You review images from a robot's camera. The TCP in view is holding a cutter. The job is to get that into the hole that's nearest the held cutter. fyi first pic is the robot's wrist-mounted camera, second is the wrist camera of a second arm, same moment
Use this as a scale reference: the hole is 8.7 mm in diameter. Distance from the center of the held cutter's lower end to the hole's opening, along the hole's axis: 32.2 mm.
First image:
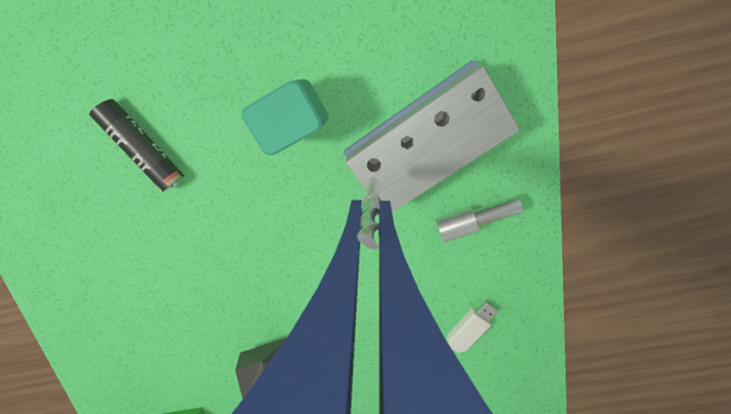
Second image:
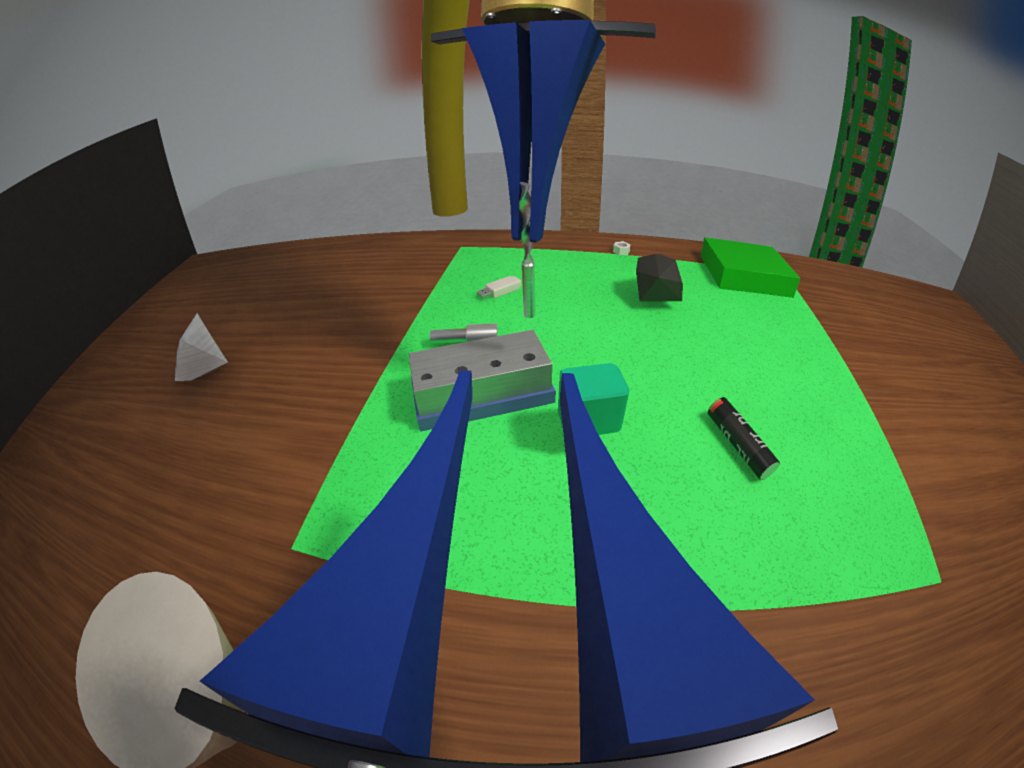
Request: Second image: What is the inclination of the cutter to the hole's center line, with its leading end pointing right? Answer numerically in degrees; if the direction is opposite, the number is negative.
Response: 0.9
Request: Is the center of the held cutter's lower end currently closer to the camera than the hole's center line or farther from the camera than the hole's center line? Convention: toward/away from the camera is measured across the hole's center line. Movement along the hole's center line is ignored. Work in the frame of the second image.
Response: farther
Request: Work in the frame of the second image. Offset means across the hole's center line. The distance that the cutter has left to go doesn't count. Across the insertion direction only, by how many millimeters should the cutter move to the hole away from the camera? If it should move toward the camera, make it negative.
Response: -2.7 mm
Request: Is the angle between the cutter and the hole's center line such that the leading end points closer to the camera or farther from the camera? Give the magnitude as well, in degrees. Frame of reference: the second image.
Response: 4.9° farther
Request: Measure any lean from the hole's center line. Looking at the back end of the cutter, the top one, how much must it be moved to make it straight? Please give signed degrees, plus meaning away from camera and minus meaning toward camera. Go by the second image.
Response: +4.9°
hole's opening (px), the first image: (373, 165)
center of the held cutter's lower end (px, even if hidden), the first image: (373, 184)
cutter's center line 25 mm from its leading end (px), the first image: (372, 195)
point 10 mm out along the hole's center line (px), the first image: (373, 169)
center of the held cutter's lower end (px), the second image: (529, 315)
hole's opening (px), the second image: (529, 357)
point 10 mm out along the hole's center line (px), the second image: (529, 345)
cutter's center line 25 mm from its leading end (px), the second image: (528, 283)
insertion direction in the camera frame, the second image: [0.04, 0.75, 0.66]
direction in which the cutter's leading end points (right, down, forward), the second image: [0.05, 0.69, 0.72]
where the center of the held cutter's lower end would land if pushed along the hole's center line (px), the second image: (530, 354)
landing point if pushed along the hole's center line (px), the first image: (374, 169)
